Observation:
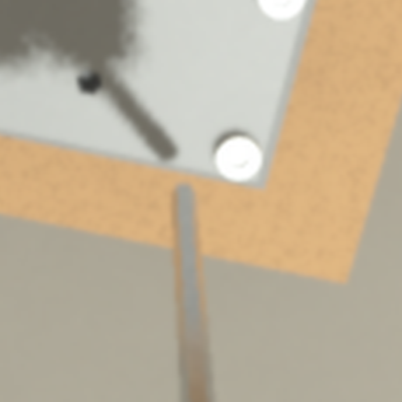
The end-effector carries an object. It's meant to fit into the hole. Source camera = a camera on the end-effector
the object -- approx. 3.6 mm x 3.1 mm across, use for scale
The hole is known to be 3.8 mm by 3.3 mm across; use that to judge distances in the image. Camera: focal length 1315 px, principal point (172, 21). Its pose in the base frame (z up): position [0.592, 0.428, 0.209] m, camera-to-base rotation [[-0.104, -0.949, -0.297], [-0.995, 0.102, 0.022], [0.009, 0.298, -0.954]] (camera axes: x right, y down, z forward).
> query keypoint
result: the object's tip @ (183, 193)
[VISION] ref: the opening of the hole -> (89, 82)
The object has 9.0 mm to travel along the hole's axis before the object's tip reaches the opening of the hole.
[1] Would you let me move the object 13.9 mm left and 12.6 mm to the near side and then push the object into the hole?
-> Not yet. Turn the object 12.9 degrees clockwise, as seen from its back end. Then make that move, and guide it straight in.
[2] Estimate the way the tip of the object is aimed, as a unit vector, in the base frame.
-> [0.00, 0.01, -1.00]
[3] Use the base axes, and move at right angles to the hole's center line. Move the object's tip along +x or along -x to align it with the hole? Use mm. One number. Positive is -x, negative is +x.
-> -14.6
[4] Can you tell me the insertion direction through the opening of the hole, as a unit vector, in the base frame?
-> [0.00, 0.00, -1.00]
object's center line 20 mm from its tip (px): (188, 261)
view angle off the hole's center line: 20.2 degrees
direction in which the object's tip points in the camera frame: [-0.02, -0.30, 0.95]
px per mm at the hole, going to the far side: 6.6
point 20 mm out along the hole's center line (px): (81, 136)
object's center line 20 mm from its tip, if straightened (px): (186, 261)
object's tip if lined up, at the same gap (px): (86, 105)
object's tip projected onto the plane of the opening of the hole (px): (182, 167)
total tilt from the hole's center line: 0.7 degrees
